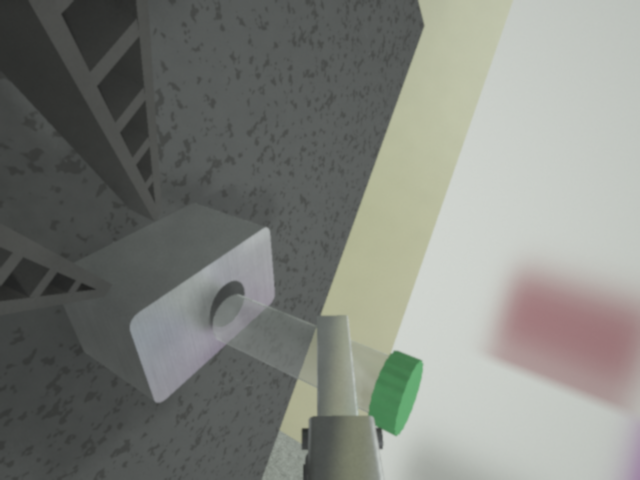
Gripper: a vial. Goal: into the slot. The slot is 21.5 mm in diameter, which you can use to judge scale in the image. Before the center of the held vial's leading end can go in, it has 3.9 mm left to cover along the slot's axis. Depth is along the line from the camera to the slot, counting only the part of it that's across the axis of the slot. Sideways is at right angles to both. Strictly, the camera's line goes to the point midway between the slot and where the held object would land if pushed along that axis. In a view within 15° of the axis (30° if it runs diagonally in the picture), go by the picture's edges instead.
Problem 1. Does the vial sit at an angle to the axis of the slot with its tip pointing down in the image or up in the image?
down

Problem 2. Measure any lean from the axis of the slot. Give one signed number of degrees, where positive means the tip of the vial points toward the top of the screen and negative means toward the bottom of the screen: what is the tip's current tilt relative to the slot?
-2

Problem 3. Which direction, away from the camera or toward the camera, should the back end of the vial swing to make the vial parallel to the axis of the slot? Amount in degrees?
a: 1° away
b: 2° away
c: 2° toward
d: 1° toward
b

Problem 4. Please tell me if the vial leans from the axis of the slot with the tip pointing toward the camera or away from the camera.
away

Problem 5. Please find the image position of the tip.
(228, 316)

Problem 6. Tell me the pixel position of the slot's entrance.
(228, 303)

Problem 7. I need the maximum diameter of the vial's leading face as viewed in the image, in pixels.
45 px

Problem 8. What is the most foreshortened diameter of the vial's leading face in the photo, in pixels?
26 px

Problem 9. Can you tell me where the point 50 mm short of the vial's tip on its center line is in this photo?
(328, 361)

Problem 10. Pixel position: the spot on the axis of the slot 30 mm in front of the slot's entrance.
(283, 330)

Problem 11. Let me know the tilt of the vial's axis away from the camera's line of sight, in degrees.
54°

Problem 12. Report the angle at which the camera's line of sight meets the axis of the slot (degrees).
55°

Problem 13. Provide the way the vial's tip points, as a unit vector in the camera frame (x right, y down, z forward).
[-0.85, -0.24, 0.47]

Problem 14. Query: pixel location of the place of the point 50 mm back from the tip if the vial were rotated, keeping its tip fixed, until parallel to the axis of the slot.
(328, 366)

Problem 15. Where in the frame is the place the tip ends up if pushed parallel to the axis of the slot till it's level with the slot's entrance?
(222, 313)

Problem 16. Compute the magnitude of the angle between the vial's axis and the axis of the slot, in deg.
3°
